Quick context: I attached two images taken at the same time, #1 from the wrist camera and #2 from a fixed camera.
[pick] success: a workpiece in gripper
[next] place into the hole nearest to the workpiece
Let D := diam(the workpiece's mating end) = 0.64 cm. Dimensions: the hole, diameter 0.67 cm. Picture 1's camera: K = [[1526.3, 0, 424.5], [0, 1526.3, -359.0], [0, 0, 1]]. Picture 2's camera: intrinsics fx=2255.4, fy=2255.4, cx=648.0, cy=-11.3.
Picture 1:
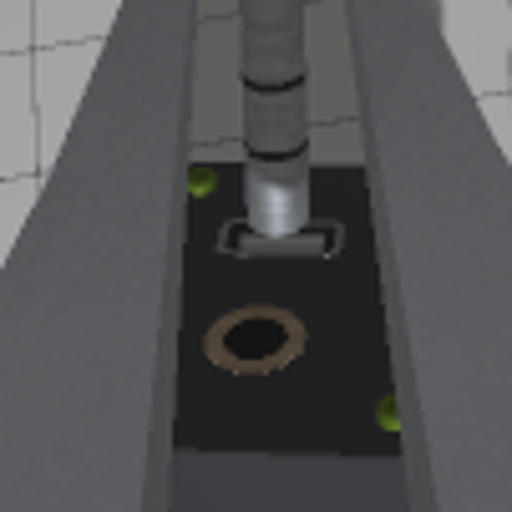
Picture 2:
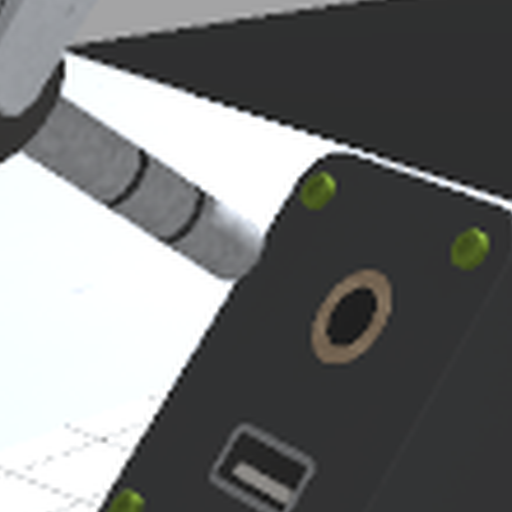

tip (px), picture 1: [279, 224]
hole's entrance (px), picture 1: [255, 338]
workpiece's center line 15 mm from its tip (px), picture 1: [274, 90]
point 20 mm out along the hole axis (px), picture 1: [248, 165]
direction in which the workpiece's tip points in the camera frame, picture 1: [0.01, 0.98, 0.22]
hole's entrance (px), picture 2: [351, 317]
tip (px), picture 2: [245, 257]
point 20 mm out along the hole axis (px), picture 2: [213, 225]
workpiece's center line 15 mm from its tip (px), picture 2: [135, 185]
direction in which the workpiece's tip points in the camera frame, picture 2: [0.58, 0.53, 0.62]
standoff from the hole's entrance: 13.0 mm
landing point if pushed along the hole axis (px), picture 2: [333, 315]
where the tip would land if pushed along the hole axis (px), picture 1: [283, 335]
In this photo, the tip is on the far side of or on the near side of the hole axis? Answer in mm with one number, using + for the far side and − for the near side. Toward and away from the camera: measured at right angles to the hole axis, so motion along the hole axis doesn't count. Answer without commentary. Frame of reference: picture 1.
0.1
